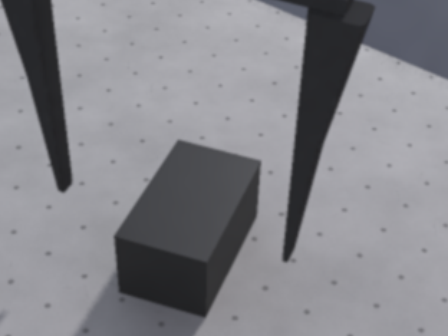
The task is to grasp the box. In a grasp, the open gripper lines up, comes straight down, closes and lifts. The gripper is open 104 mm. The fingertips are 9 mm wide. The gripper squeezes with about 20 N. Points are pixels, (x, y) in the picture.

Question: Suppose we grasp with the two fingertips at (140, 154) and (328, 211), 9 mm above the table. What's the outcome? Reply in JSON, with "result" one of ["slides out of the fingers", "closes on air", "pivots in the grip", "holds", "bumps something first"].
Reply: {"result": "closes on air"}
